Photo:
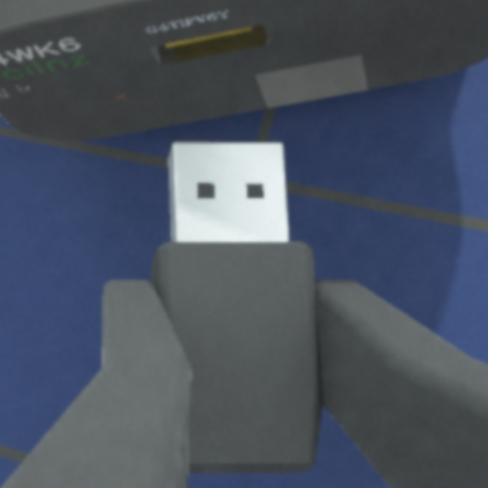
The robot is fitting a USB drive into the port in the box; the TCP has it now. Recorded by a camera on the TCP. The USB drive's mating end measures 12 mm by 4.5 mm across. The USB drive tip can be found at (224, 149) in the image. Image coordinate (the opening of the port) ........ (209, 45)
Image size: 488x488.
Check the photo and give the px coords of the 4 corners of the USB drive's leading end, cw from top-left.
(173, 141), (283, 141), (274, 157), (168, 157)

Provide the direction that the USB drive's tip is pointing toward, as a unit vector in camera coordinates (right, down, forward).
[0.00, -0.96, 0.28]

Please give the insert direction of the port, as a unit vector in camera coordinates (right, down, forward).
[-0.05, -0.96, 0.26]

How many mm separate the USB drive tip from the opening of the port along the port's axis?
11 mm

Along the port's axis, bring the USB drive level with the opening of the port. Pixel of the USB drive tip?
(214, 55)

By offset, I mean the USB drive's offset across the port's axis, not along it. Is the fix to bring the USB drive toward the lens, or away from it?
Toward the lens, 3 mm.

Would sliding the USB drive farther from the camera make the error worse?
Yes

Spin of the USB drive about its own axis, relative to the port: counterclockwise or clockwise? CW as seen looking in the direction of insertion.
Clockwise

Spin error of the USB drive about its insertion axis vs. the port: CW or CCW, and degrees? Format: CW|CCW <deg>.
CW 20

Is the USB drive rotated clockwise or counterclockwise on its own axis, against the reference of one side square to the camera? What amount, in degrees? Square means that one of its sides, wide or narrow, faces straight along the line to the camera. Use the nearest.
Clockwise, 11°

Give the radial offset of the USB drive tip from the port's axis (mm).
3 mm
